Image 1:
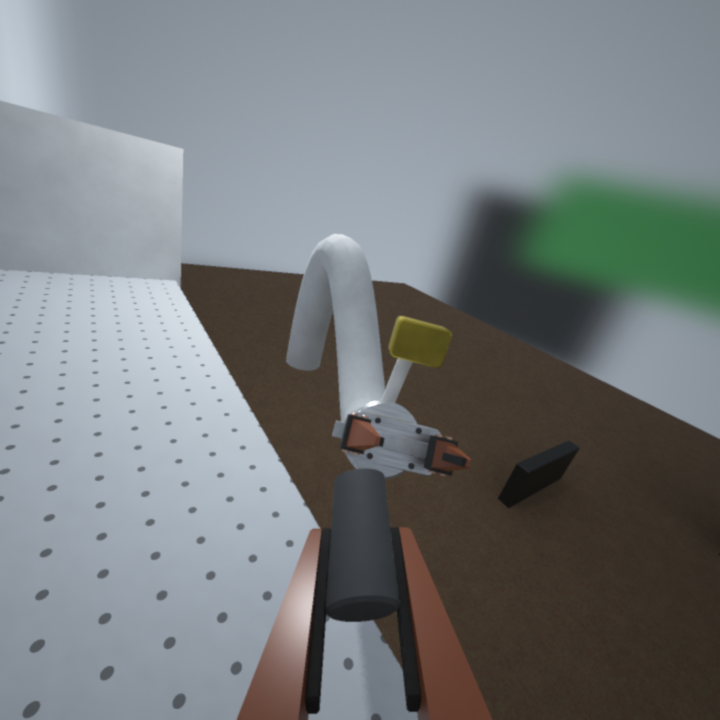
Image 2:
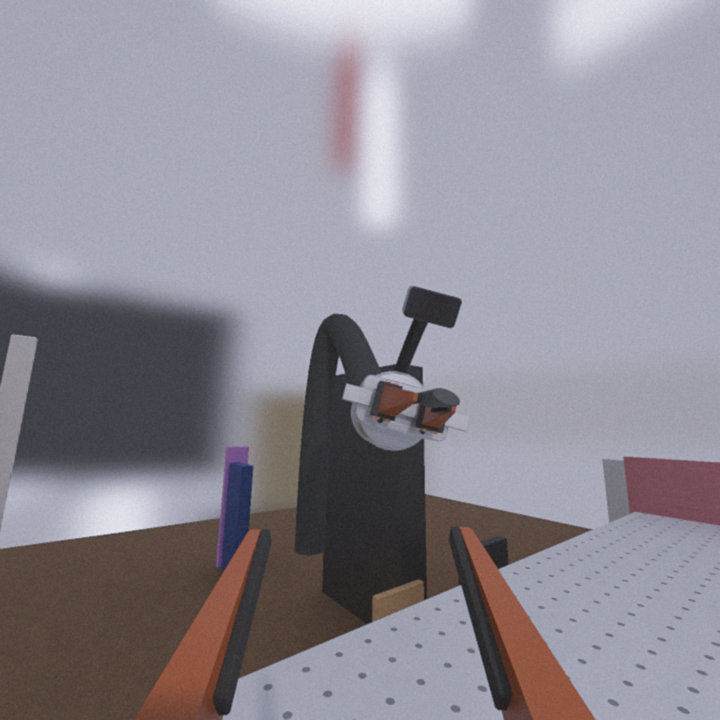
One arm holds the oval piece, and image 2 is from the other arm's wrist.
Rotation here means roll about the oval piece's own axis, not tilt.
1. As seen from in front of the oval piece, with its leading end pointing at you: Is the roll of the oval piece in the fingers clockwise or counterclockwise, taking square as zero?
Clockwise
